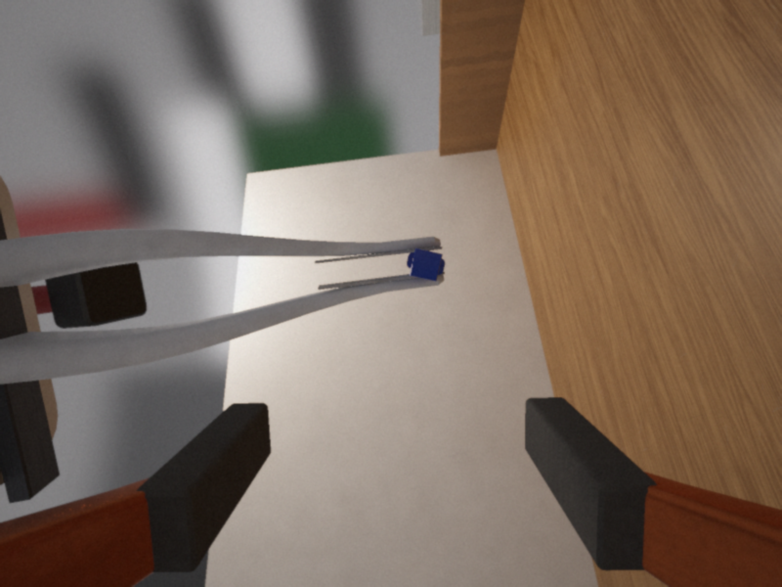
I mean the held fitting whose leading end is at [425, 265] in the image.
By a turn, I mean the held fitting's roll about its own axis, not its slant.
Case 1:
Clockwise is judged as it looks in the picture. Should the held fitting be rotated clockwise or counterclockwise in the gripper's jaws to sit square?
Counterclockwise
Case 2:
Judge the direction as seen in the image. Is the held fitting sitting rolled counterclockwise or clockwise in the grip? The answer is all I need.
Clockwise
